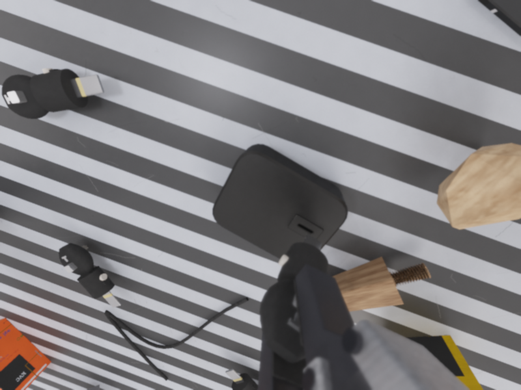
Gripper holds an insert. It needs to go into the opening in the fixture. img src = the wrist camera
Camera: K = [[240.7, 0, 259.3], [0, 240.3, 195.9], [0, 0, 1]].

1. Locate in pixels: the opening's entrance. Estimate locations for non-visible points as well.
x=305, y=229

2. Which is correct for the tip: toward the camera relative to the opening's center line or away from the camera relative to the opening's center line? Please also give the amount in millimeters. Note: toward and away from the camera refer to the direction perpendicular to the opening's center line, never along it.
Away, 2.8 mm

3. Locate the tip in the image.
x=313, y=238

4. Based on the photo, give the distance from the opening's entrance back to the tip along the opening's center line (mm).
6.0 mm

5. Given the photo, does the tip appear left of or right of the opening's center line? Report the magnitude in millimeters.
Right, 4.5 mm

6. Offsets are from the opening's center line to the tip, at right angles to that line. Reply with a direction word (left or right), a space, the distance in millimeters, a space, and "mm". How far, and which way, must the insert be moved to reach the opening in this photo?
left 4.5 mm

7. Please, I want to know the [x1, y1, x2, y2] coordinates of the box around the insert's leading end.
[306, 233, 321, 244]

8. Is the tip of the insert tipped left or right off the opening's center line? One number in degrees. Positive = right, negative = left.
11

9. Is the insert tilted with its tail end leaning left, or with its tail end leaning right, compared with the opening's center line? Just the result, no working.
Left

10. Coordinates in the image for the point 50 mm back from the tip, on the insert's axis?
x=294, y=308

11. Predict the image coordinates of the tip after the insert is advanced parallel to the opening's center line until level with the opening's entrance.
x=313, y=233
